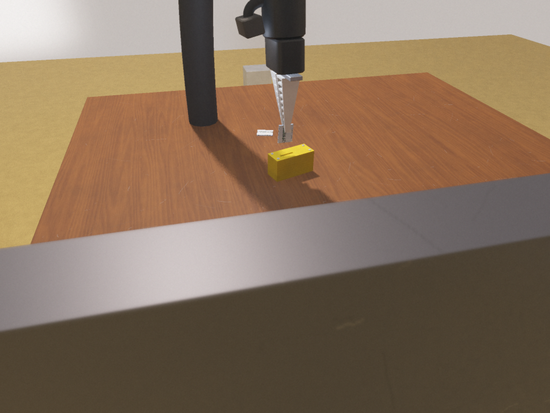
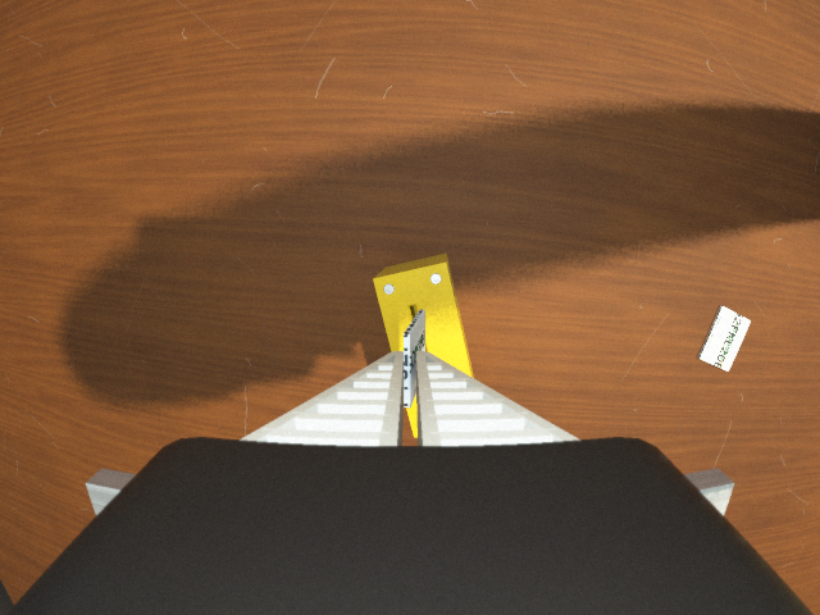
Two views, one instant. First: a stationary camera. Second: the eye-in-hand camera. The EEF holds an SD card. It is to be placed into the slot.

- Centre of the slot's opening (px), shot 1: (286,154)
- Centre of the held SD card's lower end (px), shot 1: (284,142)
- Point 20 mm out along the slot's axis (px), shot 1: (287,143)
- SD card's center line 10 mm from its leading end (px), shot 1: (285,136)
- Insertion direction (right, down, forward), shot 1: [-0.01, 0.82, 0.57]
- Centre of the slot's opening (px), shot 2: (419,334)
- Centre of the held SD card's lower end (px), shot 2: (422,341)
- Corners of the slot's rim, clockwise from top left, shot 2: (409,306), (415,305), (428,361), (422,362)
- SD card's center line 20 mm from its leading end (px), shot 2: (413,359)
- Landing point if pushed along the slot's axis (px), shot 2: (425,327)
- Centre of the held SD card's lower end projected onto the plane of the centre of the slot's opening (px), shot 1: (284,153)
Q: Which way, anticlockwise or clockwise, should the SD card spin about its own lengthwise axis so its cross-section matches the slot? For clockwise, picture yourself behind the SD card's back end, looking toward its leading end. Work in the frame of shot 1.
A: Anticlockwise
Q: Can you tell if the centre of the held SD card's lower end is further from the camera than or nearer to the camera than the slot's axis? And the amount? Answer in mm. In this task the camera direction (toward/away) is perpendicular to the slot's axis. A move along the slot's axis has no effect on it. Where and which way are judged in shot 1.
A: Further, 1 mm
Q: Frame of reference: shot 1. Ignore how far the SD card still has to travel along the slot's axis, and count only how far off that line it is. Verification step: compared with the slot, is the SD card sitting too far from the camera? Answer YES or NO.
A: YES
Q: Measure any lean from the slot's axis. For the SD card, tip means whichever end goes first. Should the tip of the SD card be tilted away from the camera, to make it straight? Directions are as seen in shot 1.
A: No
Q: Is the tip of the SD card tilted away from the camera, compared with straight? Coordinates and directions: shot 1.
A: Yes
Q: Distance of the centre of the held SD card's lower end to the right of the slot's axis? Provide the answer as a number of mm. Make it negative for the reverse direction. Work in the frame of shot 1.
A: -4
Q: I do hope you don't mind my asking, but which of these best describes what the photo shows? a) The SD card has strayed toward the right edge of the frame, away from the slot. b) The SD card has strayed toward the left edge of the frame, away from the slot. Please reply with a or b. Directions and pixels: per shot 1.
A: b
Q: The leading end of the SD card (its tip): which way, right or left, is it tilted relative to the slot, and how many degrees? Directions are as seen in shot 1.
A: Left, 3°
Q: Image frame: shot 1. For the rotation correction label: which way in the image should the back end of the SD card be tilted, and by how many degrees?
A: Left, 3°
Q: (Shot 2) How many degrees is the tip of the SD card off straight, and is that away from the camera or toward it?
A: 2°, toward the camera
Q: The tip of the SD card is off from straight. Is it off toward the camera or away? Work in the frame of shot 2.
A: toward
